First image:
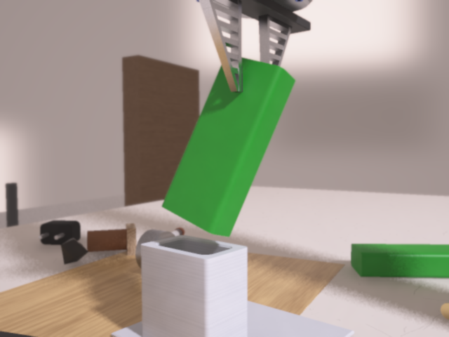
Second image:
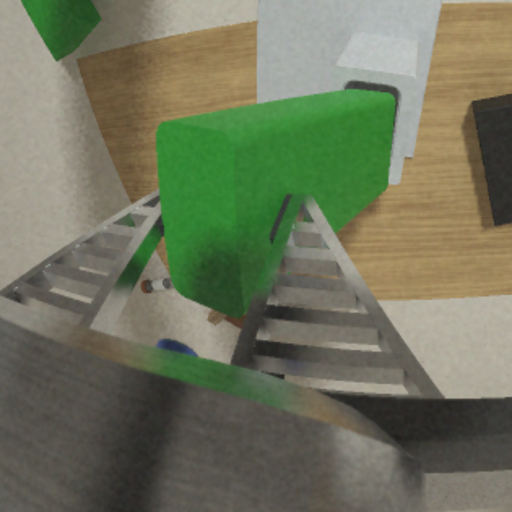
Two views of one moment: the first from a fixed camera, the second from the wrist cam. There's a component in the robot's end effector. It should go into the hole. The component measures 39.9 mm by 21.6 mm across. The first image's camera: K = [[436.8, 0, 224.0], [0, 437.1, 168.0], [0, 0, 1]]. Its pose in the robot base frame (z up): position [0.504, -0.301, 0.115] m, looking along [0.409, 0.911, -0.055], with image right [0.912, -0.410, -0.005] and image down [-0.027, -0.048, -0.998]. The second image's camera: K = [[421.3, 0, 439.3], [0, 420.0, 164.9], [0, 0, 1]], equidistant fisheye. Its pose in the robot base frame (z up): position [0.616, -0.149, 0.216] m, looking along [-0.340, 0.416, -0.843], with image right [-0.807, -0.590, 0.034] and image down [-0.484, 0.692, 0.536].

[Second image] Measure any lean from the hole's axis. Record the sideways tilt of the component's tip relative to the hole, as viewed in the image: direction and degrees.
Right, 19°
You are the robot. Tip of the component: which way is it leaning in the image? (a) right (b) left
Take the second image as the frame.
a
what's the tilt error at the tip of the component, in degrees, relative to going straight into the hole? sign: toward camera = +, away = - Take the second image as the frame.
-15°
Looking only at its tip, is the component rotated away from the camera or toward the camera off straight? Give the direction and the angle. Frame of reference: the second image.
Away from the camera, 15°
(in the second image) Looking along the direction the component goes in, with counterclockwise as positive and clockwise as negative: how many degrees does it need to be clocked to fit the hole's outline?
-6°
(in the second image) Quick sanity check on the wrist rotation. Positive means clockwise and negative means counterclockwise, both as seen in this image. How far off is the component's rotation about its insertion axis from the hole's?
-6°
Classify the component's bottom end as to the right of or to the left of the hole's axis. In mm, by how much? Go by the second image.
0.5 mm right
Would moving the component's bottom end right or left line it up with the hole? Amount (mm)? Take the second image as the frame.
0.5 mm left
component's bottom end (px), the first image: [195, 221]
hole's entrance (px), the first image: [193, 245]
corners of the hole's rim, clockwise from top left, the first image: [154, 244], [182, 237], [233, 247], [206, 255]
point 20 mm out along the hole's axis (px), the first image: [192, 210]
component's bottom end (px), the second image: [365, 141]
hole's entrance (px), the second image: [367, 129]
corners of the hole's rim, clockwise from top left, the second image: [344, 81], [400, 88], [388, 172], [338, 165]
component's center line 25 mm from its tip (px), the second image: [338, 153]
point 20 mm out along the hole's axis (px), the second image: [361, 153]
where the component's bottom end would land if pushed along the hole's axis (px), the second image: [369, 124]
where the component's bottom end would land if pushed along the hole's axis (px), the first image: [195, 246]
